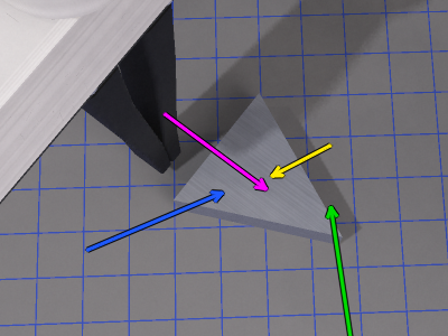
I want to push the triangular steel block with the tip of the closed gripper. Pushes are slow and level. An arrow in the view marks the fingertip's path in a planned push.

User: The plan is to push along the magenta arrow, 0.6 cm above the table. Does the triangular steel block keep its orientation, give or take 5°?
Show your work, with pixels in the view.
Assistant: The push goes from [165, 114] to [265, 188].
In the view, it goes mostly right.
The center of mass is at [258, 181].
The push's line passes through the center of mass.
Pushing right, through the center of mass, slides it with almost no turn.
Answer: Yes.
